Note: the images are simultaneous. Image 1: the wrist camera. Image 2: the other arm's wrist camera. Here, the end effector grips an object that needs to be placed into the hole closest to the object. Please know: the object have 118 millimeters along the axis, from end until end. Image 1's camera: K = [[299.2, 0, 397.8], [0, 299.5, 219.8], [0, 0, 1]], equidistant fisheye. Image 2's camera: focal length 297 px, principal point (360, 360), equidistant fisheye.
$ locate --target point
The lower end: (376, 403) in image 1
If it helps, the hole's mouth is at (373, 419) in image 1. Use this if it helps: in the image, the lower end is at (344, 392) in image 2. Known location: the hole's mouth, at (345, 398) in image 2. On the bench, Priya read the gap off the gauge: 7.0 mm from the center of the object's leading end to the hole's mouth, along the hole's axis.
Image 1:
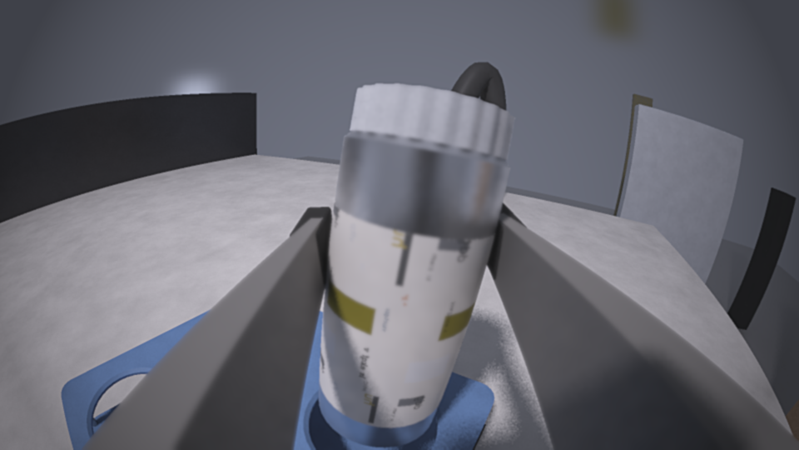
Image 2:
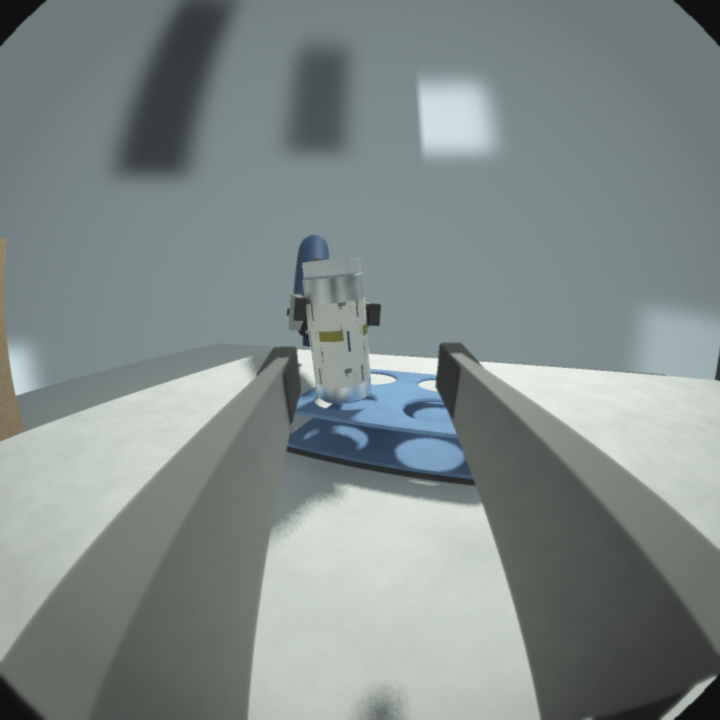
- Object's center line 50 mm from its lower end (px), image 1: (396, 310)
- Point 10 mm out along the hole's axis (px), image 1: (373, 407)
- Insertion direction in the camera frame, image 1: [-0.06, 0.94, 0.34]
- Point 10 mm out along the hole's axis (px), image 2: (345, 388)
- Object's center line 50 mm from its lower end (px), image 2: (338, 340)
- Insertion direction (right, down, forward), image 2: [-0.01, 0.98, 0.20]
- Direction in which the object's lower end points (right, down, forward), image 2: [0.08, 0.95, 0.32]
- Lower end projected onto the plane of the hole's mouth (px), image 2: (344, 400)
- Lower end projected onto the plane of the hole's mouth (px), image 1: (376, 412)

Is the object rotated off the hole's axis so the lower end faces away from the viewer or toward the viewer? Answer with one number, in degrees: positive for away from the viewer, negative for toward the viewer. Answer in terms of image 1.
-6

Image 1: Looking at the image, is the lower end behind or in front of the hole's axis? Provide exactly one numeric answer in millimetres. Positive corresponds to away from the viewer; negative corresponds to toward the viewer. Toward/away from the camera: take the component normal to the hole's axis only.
4

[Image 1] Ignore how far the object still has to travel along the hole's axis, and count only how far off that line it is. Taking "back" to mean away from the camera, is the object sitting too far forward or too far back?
too far back

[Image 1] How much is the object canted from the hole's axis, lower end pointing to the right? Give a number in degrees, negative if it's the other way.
-7
